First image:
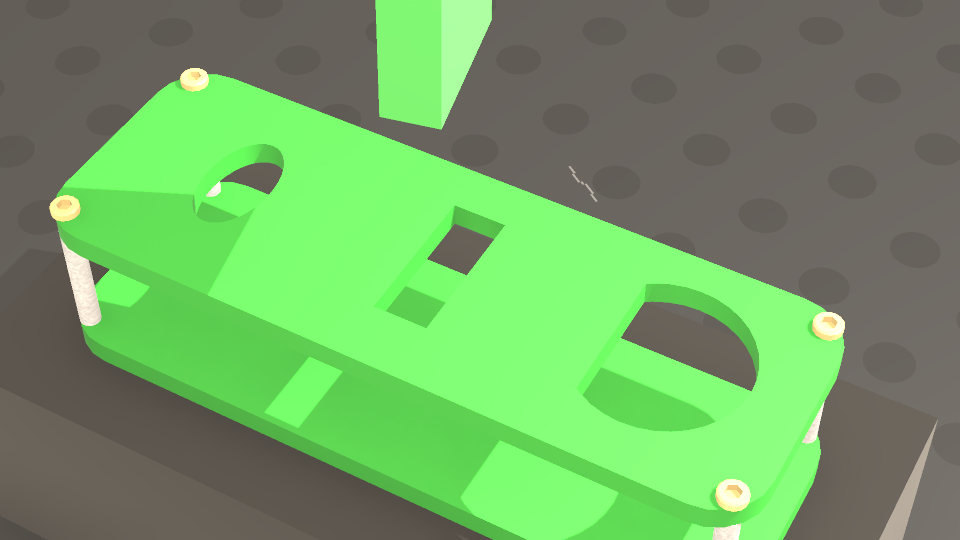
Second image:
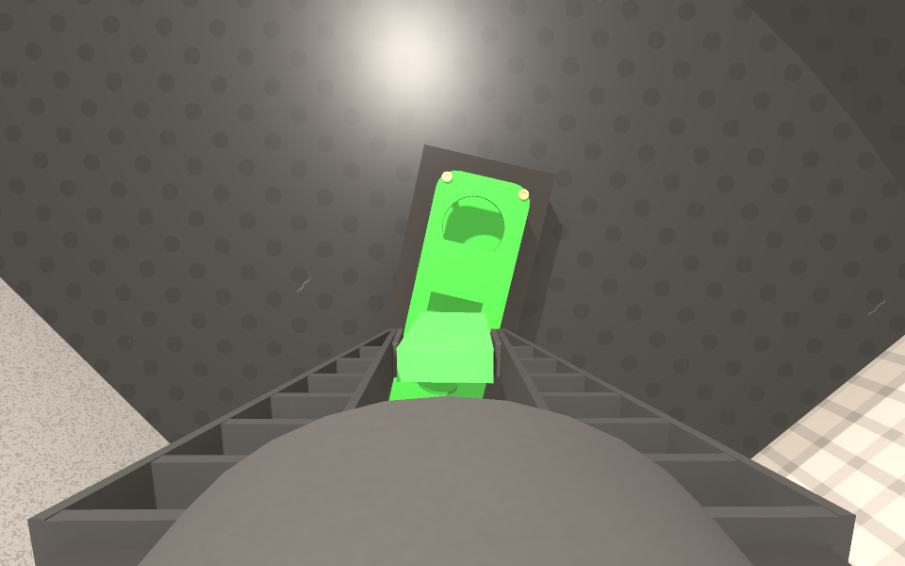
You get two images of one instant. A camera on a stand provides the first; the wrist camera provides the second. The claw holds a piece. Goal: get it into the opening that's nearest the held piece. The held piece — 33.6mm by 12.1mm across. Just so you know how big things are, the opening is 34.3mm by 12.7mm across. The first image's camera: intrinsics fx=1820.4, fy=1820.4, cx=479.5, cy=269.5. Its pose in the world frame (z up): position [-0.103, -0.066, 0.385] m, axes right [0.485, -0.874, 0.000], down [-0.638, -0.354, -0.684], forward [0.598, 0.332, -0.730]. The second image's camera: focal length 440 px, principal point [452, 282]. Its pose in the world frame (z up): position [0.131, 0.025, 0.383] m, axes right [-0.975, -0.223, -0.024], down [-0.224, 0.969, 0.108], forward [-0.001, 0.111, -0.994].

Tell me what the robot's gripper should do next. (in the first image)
Roll the piece 13° clockwise, as seen from its rear end. Then push it straight in.
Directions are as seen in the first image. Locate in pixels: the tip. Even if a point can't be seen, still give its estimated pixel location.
[436, 67]
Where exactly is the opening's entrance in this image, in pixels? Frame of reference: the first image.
[440, 264]
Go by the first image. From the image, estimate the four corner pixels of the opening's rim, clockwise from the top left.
[454, 205], [505, 225], [426, 328], [373, 306]
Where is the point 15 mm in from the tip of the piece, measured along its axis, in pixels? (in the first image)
[436, 5]
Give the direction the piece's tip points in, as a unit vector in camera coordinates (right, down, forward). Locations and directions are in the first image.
[-0.01, 0.69, 0.72]
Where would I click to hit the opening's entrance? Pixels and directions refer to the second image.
[454, 306]
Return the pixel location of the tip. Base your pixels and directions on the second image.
[453, 323]
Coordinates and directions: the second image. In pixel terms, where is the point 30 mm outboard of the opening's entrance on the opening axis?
[454, 315]
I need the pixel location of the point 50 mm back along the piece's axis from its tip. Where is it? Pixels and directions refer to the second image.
[448, 346]
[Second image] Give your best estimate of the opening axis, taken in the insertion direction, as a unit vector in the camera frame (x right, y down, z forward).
[0.02, -0.11, 0.99]
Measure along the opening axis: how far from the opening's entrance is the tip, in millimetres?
55 mm
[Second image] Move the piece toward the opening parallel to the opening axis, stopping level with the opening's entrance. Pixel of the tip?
[454, 306]
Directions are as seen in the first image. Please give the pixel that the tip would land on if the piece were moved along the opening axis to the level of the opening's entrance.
[441, 264]
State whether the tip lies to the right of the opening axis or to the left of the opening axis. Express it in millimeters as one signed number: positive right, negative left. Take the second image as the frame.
0
